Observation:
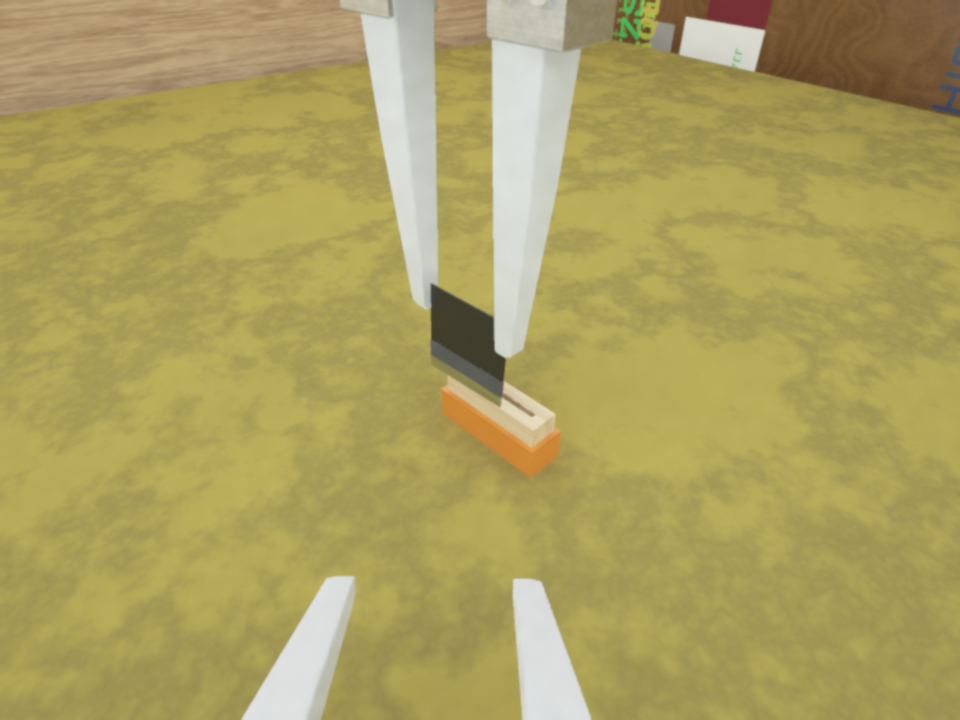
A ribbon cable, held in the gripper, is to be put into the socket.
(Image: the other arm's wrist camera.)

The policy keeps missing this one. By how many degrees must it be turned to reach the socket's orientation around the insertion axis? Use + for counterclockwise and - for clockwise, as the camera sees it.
-6°
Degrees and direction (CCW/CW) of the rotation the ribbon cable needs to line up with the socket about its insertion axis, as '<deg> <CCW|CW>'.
6 CW
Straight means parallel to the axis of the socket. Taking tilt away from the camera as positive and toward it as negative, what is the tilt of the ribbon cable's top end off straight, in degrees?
-3°
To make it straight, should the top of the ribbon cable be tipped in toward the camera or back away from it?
It should be tipped 3 degrees back away from the camera.
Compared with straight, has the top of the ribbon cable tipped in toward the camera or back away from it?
It has tipped 3 degrees in toward the camera.
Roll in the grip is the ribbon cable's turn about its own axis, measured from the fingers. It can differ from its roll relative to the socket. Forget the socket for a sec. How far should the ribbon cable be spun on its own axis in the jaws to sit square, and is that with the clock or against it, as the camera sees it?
6 degrees with the clock
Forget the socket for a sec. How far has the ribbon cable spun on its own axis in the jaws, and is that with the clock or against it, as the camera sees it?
6 degrees against the clock
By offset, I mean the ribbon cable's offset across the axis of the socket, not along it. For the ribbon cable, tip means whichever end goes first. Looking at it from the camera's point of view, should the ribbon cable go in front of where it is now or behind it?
behind
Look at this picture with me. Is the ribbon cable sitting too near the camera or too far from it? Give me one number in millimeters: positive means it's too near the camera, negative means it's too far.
+1.4 mm
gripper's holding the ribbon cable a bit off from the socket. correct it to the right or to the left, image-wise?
to the right
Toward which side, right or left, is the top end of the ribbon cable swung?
right
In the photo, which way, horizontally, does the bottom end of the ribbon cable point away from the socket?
Left
